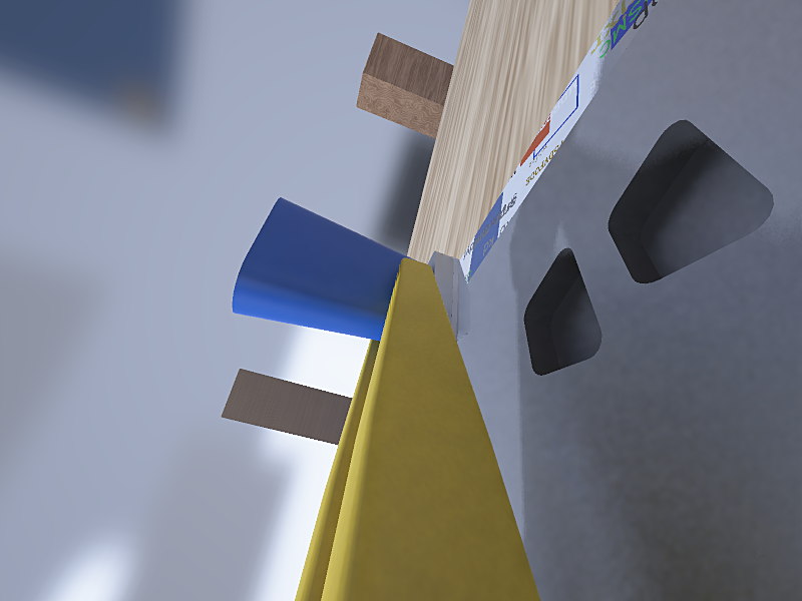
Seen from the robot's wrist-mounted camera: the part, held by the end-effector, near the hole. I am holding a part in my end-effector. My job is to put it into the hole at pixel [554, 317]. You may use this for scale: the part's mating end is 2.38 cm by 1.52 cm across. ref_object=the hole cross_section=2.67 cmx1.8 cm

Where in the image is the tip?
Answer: (462, 318)
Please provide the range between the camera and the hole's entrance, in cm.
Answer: 7.9 cm
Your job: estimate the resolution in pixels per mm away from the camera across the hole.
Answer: 2.9
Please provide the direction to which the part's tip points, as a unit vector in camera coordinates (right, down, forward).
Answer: [0.93, 0.30, 0.19]
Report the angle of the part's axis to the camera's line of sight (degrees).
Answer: 69
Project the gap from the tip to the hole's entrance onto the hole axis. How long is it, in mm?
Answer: 12 mm
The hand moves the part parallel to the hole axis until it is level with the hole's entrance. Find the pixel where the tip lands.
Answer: (506, 332)
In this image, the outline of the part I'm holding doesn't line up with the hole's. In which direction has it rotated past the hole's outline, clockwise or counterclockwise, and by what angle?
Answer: Clockwise, 4°.
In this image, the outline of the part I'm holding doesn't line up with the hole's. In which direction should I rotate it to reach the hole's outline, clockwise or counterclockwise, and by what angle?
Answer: Counterclockwise, 4°.
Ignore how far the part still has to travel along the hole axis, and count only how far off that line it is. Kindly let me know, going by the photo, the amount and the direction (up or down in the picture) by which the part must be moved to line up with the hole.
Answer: Up, 6 mm
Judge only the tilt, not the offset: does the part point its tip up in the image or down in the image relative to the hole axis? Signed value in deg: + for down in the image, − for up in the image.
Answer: +1
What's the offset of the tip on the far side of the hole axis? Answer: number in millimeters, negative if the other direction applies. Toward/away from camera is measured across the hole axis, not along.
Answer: +17
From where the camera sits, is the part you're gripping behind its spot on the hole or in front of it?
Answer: Behind
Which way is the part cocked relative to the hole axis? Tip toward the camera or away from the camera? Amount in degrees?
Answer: 1 deg away
